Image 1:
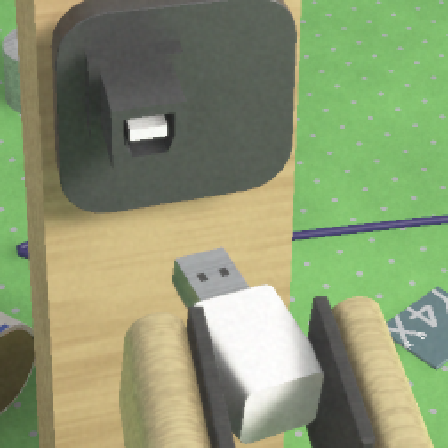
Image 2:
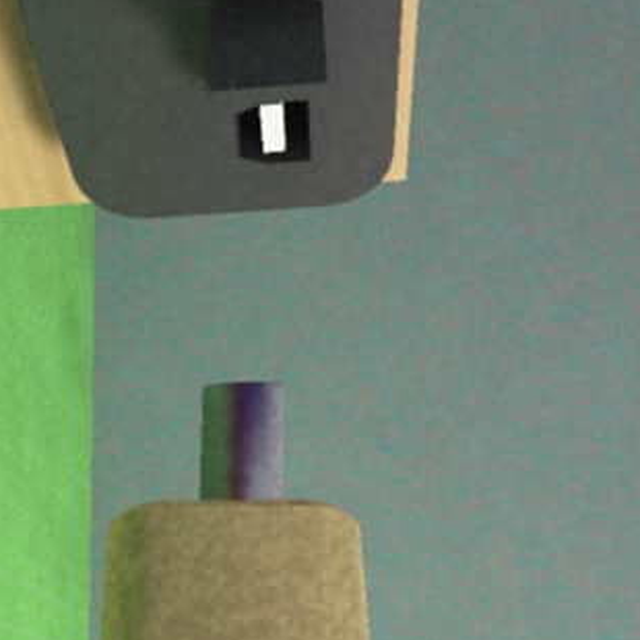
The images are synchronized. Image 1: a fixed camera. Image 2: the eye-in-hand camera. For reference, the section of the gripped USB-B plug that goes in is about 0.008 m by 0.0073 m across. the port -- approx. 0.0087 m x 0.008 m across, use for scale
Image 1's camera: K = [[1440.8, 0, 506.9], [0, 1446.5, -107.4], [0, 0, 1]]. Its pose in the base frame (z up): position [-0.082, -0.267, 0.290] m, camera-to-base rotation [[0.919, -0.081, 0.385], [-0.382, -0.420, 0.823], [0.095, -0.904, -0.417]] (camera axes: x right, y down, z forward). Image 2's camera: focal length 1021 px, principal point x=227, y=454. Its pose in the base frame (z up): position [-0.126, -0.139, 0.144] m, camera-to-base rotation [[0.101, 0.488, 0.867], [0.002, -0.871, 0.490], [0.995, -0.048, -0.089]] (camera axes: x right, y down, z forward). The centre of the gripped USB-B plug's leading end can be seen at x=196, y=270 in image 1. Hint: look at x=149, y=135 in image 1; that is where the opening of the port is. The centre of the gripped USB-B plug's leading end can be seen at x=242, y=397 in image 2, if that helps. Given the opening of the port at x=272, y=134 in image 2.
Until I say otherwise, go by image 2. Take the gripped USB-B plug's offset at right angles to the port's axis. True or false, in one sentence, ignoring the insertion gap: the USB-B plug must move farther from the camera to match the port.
False, it must not move farther from the camera.
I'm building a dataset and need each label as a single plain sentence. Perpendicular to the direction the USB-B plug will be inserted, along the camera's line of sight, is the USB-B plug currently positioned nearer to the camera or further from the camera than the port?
It is positioned further from the camera.
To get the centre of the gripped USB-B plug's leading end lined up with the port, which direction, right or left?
right
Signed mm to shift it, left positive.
-3.5 mm
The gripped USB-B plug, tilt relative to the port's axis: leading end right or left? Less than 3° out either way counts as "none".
none
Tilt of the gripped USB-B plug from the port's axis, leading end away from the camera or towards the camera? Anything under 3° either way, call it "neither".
towards
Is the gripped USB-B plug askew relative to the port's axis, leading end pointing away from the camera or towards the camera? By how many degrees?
11° towards
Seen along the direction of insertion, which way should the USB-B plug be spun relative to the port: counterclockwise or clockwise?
It should be spun counterclockwise.
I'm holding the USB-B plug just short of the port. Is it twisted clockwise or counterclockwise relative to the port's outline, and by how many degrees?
Clockwise, 5 degrees.
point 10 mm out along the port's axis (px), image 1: x=160, y=169
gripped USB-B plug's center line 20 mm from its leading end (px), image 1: x=249, y=355
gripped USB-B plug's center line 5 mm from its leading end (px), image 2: x=241, y=447
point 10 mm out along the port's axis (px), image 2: x=274, y=203
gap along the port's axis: 32.7 mm
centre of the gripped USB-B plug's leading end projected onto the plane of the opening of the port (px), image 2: x=240, y=146
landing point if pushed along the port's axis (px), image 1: x=158, y=151
